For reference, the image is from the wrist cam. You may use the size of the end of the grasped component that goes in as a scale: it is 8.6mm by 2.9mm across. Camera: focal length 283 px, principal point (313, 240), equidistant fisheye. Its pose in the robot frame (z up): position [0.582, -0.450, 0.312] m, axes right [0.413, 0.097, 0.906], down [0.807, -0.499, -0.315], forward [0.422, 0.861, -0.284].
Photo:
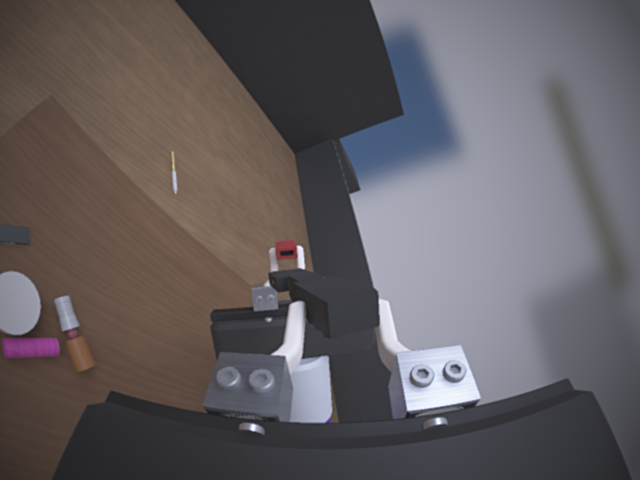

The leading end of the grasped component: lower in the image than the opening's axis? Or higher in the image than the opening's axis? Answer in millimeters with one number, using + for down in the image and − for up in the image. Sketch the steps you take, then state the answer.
Tip at (278, 272), opening at (286, 253)
Gap along the axis ≈ 23.2 mm
Pushed straight in, it lands at (277, 262)
Its miss has a component of 9.1 px down in the image
Scale that way ≈ 1.49 px/mm
Offset = 9.1 / 1.49 = 6.1 mm
So: 6.1
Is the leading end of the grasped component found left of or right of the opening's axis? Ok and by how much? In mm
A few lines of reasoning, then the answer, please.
Tip at (278, 272), opening at (286, 253)
Gap along the axis ≈ 23.2 mm
Pushed straight in, it lands at (277, 262)
Its miss has a component of 9.2 px left
Scale that way ≈ 1.53 px/mm
Offset = 9.2 / 1.53 = 6.0 mm
So: left, 6.0 mm
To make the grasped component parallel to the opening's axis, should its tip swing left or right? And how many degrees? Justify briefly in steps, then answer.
Tip at (278, 272)
50 mm back along its center line: (305, 288)
If it were straight, that would be at (282, 307)
The difference has a component of 24.4 px right
At about 2.45 px/mm, that's 24.4 / 2.45 = 10.0 mm
Its tail end leans asin(10.0 / 50) = 12° that way, so its tip points left
So: right, 12 deg
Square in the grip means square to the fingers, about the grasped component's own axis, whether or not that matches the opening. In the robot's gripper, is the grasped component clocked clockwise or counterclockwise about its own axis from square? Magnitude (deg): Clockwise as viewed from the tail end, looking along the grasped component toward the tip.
counterclockwise, 4 deg
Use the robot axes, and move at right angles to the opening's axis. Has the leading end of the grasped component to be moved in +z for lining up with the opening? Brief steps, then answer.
Move right ≈ 6.0 mm, along [0.45, 0.23, 0.86]
Move down in the image ≈ -6.1 mm, along [0.87, -0.34, -0.36]
z: 6.0 × 0.86 + -6.1 × -0.36 = 7.4 mm
So: yes
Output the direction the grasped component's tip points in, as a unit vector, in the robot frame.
[0.25, 0.79, -0.57]
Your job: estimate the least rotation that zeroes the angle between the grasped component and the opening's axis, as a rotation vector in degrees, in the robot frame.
[14, -2, 3]
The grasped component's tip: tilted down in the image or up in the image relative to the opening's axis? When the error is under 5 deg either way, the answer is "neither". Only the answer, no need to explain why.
down
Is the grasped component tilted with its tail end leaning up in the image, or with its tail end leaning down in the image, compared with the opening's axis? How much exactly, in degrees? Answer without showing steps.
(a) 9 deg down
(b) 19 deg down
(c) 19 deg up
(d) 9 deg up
d
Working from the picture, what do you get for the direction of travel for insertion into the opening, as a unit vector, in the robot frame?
[0.21, 0.91, -0.35]
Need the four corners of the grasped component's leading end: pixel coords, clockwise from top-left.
(271, 271), (285, 269), (286, 274), (272, 276)
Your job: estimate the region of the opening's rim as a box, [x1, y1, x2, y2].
[279, 249, 294, 256]
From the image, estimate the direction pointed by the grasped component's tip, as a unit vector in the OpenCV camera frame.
[-0.34, -0.02, 0.94]
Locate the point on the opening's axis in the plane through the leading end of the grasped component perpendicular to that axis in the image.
(289, 262)
